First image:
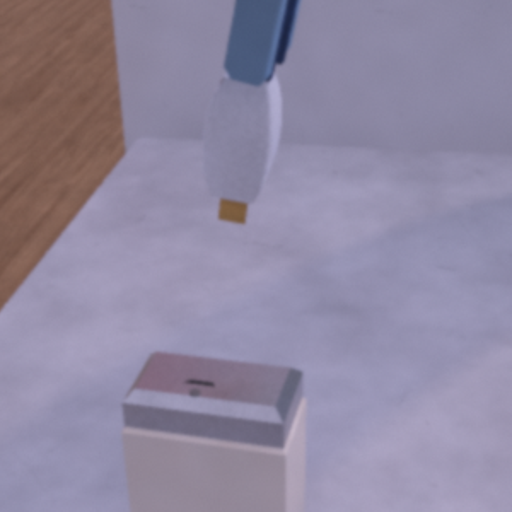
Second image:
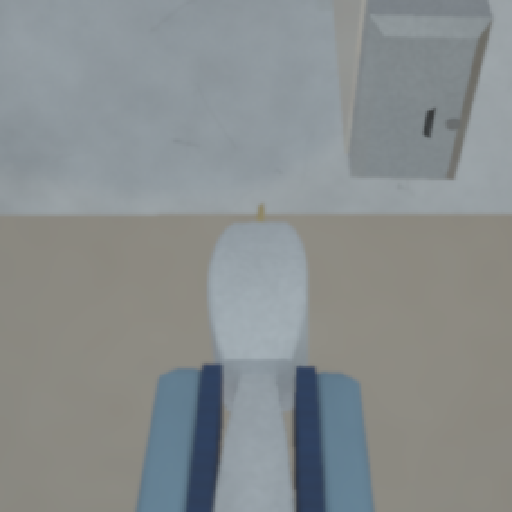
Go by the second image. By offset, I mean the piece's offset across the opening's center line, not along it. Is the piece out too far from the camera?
No

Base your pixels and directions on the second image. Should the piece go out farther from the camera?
Yes

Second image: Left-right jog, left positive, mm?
-23.3 mm

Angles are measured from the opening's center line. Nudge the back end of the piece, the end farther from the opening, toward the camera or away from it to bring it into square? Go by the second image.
Away from it

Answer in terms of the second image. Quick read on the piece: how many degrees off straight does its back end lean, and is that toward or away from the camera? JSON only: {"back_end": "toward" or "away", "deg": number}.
{"back_end": "toward", "deg": 8}
